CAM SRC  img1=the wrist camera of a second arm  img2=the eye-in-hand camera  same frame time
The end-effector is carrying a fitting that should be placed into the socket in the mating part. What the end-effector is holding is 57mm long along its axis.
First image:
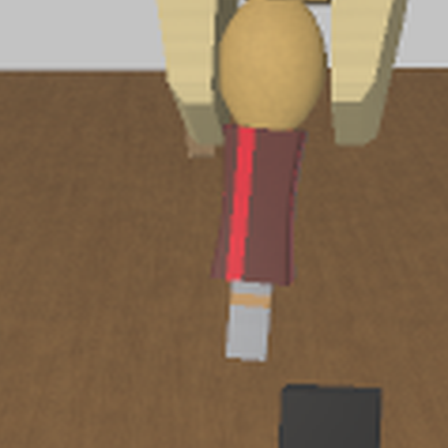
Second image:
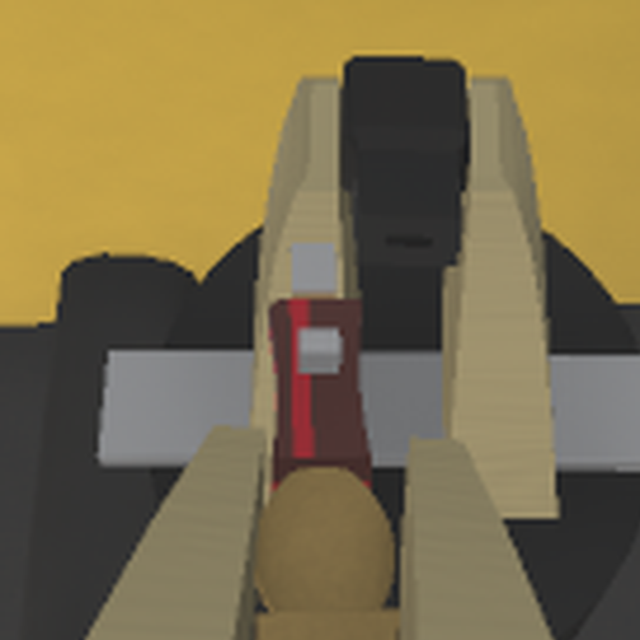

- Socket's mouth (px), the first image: (332, 389)
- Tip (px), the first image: (245, 358)
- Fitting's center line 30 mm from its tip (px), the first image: (271, 64)
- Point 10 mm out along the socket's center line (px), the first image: (337, 289)
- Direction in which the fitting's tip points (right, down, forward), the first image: [-0.09, 1.00, 0.03]
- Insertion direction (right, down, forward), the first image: [-0.05, 1.00, -0.09]
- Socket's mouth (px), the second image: (409, 241)
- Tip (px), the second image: (312, 245)
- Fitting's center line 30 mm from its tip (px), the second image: (323, 552)
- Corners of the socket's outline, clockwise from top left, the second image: (385, 235), (434, 237), (433, 247), (384, 245)
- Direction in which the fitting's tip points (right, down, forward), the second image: [-0.05, -0.68, 0.73]
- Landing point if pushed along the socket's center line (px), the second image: (313, 226)
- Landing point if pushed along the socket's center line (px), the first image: (244, 383)
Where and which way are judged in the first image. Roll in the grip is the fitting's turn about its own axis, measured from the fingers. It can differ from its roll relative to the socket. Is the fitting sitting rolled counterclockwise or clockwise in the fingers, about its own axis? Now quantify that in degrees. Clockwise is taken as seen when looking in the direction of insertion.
Hard to tell from this view: somewhere between 21.0° clockwise and 16.0° counterclockwise. I'd look again from closer, or from another side.
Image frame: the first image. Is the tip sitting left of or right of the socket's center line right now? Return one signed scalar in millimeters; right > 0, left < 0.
-8.9
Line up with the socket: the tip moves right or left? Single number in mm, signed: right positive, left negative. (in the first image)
8.9
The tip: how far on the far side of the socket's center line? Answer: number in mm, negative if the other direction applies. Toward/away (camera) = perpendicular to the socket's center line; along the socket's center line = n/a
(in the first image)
2.4
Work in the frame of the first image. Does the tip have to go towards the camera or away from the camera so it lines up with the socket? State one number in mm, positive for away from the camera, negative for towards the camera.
-2.4
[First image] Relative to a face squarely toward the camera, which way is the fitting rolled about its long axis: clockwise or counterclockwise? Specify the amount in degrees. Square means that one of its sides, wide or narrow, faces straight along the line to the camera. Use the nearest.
Hard to tell from this view: somewhere between 26.0° clockwise and 18.0° counterclockwise. I'd look again from closer, or from another side.
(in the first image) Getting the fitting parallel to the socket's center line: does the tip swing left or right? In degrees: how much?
Right, 2.3°
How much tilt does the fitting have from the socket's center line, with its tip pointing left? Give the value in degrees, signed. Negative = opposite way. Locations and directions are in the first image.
2.3
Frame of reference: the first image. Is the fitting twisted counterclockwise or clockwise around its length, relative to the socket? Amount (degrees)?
Hard to tell from this view: somewhere between 10.0° clockwise and 26.0° counterclockwise. A closer look or another angle would help.
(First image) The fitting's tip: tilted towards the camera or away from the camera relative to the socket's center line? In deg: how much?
Away, 6.9°
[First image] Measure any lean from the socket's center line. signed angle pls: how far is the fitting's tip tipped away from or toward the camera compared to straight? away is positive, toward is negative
+6.9°
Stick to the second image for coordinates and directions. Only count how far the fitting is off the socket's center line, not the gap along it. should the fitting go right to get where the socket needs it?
yes
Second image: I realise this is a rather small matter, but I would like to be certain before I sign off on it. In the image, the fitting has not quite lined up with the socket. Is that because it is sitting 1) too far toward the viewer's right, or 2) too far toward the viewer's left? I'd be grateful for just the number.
2
